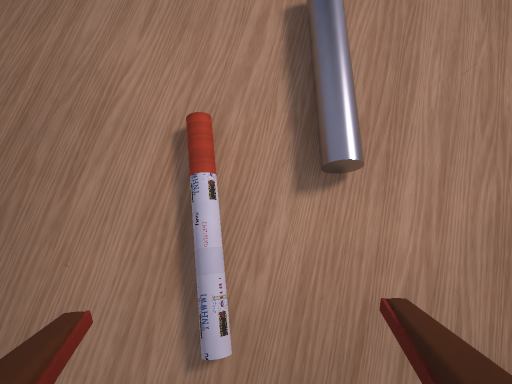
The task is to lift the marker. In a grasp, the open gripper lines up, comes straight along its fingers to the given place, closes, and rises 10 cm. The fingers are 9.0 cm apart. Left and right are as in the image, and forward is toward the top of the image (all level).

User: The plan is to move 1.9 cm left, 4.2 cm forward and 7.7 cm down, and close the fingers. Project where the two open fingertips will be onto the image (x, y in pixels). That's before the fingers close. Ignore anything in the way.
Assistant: [136, 222] and [288, 216]

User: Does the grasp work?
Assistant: Yes
